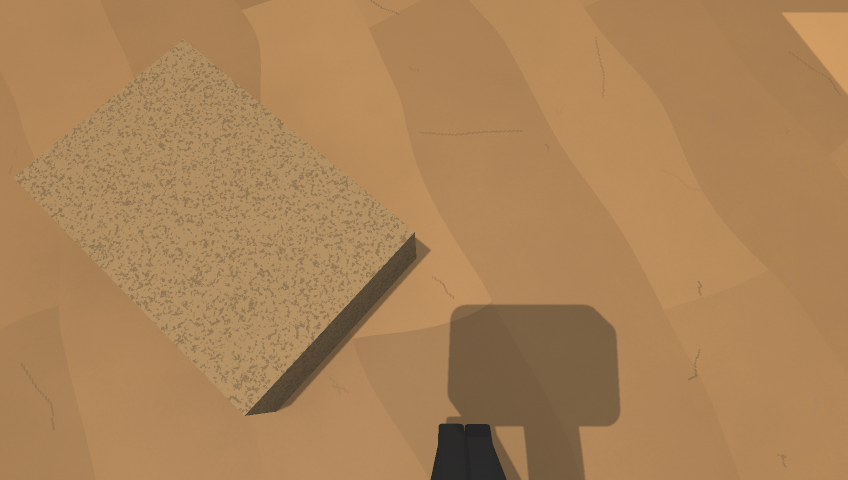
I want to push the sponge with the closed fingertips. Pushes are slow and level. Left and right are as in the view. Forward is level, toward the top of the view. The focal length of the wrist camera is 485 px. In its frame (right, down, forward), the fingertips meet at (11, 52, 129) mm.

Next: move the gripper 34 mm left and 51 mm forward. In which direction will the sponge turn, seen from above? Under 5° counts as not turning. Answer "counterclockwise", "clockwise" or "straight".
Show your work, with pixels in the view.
The push goes from (463, 434) to (343, 251).
In the view, it goes mostly up.
The center of mass is at (228, 220).
The push's line passes right of the center of mass.
Pushing up, right of the center of mass, turns it counterclockwise.
Answer: counterclockwise

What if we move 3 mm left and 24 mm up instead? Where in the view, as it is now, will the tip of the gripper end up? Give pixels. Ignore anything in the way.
(460, 444)
